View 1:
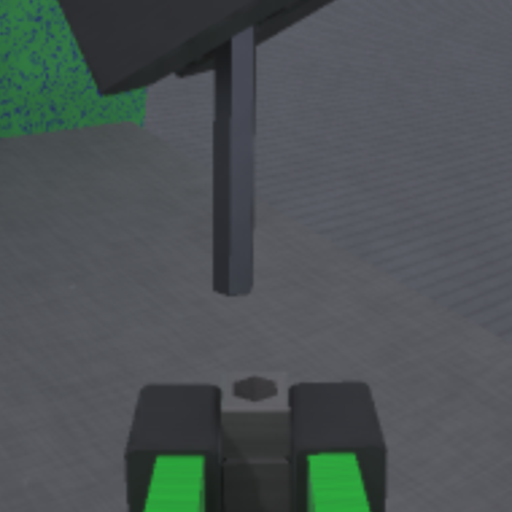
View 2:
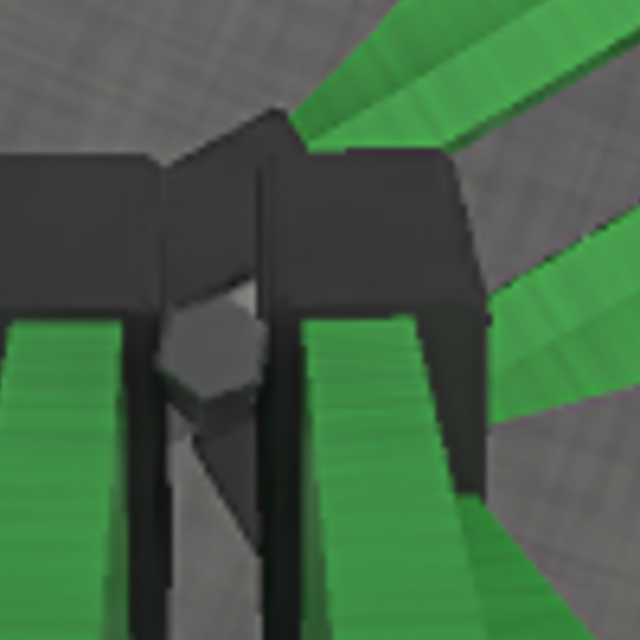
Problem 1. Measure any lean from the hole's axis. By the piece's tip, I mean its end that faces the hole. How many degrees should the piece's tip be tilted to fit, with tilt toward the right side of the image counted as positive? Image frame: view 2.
-6°
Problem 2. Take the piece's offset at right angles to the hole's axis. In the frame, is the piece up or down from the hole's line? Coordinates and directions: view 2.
It's down from the line in the frame.
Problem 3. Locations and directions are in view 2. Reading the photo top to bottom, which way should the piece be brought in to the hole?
Toward the top
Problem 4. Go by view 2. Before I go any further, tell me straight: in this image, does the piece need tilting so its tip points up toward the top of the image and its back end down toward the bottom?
No
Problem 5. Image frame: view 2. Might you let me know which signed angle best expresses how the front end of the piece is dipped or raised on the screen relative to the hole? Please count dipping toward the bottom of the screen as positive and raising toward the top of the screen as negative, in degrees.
-2°
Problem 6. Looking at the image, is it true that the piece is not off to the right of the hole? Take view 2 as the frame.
Yes
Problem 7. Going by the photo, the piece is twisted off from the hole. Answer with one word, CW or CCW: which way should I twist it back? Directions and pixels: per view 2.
CCW
